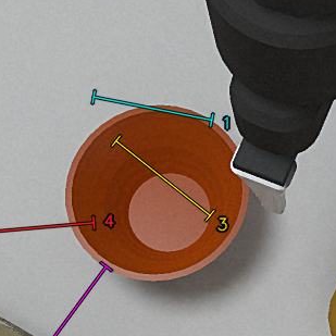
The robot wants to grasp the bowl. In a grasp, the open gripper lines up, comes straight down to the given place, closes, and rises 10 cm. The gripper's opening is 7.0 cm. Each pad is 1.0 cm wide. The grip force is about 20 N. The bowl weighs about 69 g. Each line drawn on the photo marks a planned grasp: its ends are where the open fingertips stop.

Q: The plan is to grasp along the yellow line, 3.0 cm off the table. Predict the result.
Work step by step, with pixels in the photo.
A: Open fingertips: (116, 140) and (210, 215)
Way in: a finger hits the bowl at (110, 122).
Answer: A finger hits the bowl on the way in.
